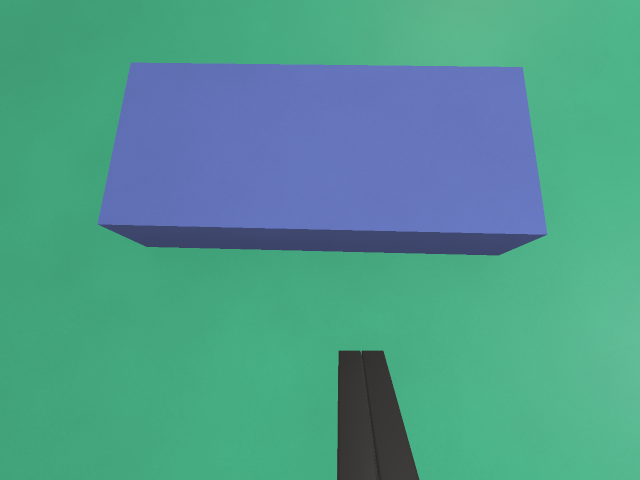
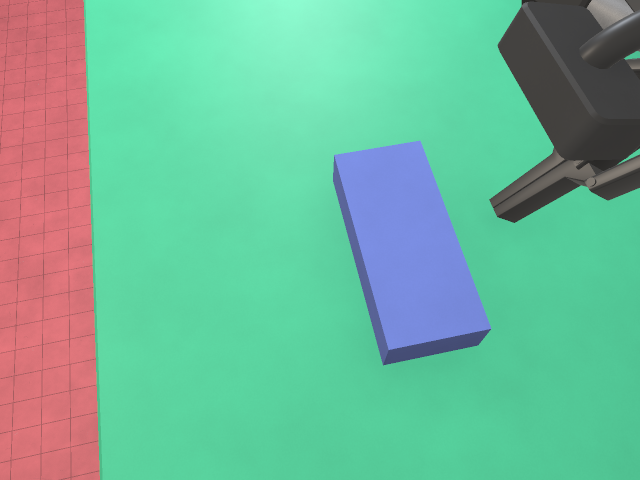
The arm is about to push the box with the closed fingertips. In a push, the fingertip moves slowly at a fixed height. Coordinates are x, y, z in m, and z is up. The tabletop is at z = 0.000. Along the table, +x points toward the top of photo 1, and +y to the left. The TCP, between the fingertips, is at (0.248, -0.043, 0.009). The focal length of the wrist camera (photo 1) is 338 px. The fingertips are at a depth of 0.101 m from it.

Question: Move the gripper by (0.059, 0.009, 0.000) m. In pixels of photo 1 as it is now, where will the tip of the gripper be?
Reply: (328, 193)

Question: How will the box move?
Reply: It slides along with almost no turn.
